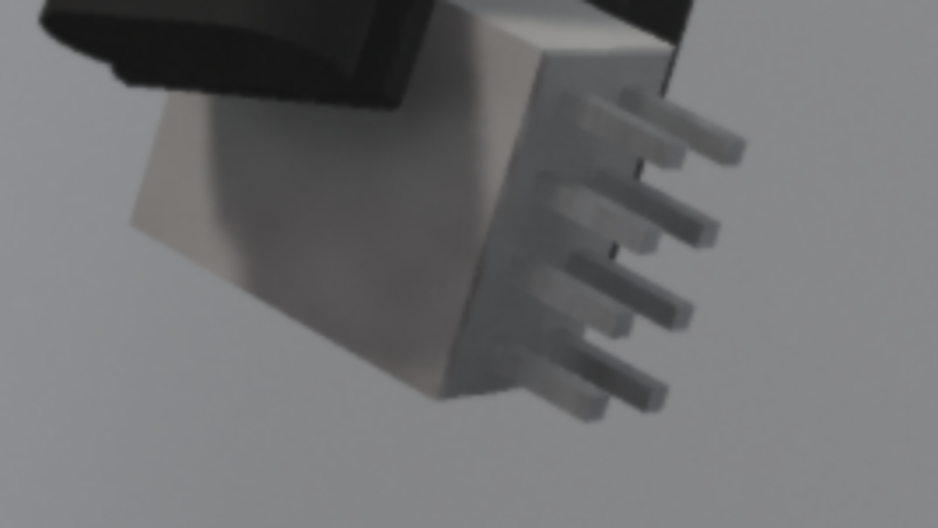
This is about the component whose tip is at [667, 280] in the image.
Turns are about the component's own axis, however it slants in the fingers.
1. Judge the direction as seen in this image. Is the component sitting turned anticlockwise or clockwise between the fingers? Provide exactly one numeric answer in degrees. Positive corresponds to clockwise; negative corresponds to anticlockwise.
-25.7
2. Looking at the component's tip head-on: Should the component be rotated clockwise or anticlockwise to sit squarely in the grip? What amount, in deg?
25.7° clockwise
